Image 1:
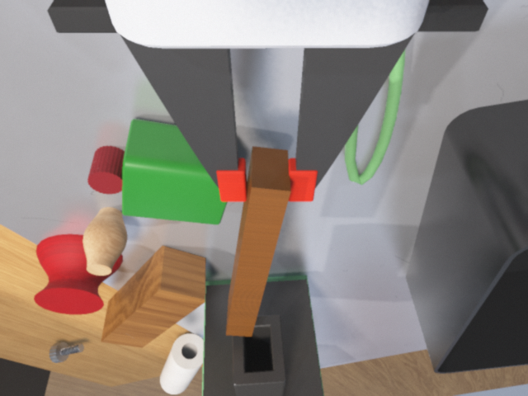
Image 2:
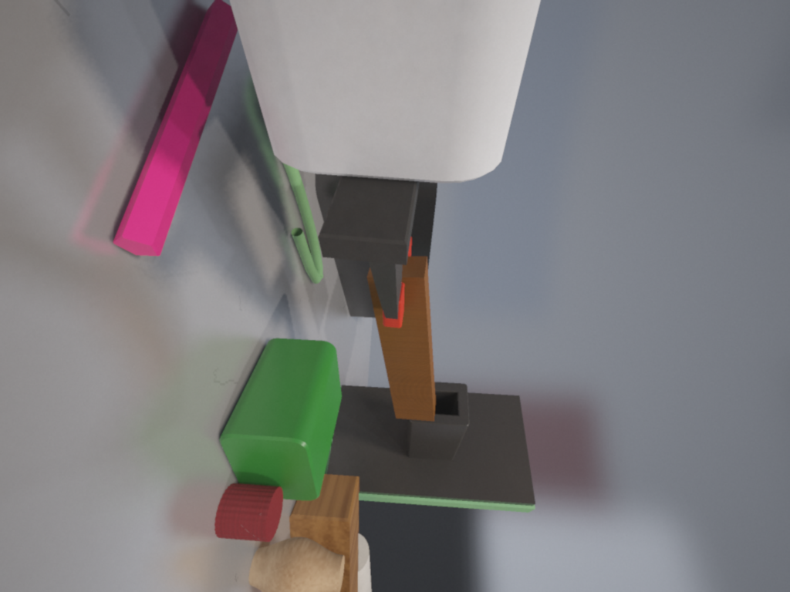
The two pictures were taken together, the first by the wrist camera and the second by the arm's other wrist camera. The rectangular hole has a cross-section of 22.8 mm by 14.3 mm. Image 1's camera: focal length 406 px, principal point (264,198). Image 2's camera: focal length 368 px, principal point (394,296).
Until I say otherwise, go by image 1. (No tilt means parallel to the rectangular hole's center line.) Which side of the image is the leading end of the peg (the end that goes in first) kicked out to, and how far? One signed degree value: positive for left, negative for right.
9.5°
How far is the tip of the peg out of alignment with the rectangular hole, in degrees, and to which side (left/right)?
9.5 degrees, left
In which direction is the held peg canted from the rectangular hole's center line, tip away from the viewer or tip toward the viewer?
Toward
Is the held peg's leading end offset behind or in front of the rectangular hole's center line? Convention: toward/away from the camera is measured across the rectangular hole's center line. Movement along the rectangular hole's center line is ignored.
Behind
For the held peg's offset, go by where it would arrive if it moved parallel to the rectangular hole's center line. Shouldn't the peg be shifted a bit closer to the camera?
Yes
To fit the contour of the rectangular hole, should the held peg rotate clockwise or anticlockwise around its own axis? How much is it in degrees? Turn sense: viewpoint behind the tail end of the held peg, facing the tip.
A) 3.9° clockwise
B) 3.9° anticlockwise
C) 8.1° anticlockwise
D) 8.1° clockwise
B
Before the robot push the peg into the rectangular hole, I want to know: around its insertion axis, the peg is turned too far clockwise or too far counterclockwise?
Too far clockwise
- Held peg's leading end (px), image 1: (239,316)
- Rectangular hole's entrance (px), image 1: (257,348)
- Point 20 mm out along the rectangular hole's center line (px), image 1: (257,334)
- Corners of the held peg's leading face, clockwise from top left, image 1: (228,297), (252,299), (251,336), (225,335)
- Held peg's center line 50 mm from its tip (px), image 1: (251,260)
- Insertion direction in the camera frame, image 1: [0.01, 0.61, 0.79]
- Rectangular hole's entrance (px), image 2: (439,402)
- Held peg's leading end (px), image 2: (416,409)
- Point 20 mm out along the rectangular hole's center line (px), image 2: (442,388)
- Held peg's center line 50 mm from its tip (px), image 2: (409,354)
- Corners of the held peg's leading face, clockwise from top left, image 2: (399,397), (435,400), (434,421), (395,418)
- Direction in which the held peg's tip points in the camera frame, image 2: [0.11, 0.73, 0.67]
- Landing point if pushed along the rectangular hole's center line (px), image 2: (415,414)
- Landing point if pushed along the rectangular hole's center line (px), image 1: (240,322)
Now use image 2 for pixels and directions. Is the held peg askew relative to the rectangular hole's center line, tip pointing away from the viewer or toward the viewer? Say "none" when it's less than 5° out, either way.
Toward
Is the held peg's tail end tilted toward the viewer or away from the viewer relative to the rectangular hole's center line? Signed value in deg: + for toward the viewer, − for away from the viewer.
-8.1
